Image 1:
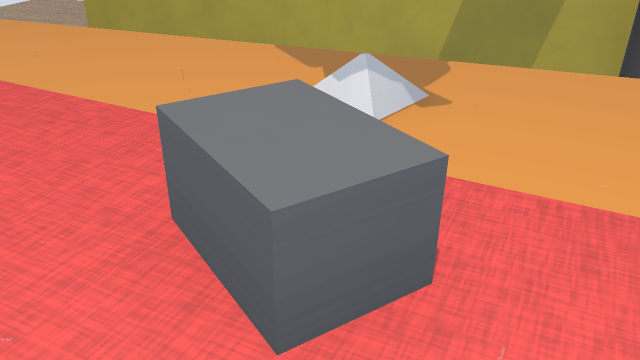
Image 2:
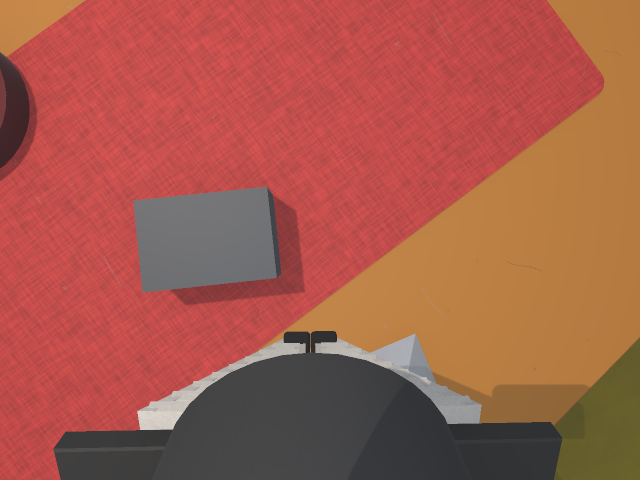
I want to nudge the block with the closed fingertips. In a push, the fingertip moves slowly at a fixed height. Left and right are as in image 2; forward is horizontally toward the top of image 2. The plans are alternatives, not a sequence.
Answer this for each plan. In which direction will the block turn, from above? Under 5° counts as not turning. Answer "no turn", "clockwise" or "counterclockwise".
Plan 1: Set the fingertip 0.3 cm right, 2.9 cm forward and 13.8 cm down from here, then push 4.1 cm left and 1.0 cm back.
clockwise
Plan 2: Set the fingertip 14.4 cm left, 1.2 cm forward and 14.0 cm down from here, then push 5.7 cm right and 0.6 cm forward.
counterclockwise
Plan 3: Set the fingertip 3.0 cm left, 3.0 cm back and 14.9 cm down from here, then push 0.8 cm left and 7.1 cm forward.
counterclockwise
